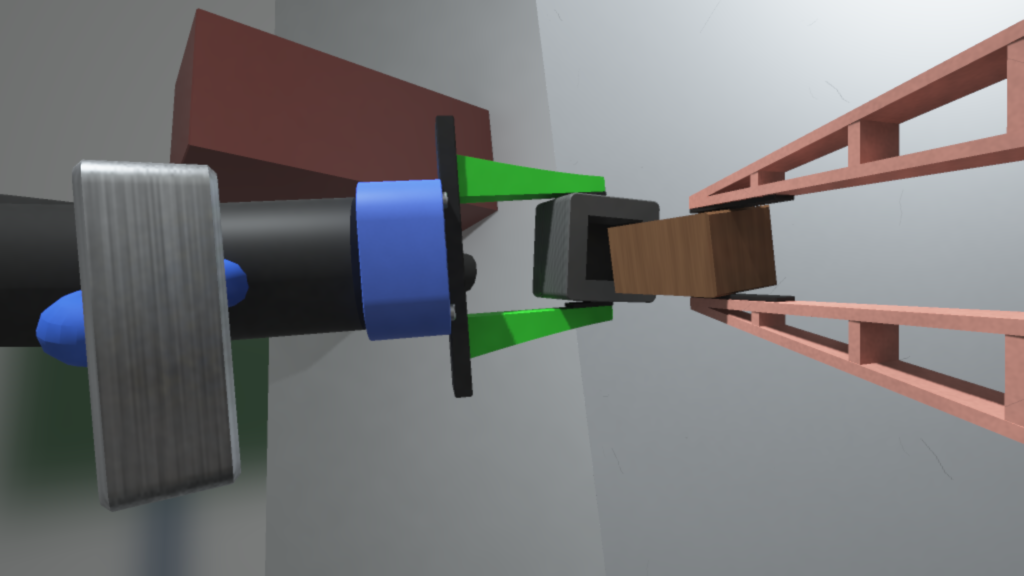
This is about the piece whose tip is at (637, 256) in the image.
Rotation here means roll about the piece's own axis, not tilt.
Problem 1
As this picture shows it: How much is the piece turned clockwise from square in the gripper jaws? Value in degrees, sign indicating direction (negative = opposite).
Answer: -7
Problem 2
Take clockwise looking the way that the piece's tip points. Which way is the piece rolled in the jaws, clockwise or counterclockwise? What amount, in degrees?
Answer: Counterclockwise, 7°
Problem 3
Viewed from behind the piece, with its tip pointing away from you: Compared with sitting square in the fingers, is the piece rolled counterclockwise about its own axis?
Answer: Yes
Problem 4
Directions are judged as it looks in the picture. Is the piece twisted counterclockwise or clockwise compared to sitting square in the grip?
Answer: Counterclockwise
